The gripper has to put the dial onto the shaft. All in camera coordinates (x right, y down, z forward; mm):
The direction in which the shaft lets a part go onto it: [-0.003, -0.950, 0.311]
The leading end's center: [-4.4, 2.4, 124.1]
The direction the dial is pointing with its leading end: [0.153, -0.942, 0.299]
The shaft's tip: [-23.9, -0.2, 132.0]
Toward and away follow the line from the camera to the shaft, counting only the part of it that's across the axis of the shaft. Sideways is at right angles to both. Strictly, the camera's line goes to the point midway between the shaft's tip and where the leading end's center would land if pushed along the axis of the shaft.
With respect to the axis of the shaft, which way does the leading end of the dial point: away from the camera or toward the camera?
Toward
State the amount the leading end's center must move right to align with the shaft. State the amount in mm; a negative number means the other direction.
-18.6
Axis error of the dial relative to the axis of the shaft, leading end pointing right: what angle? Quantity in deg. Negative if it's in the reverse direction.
9
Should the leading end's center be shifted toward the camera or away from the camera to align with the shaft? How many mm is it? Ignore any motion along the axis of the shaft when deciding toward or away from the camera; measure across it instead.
Away, 8.9 mm
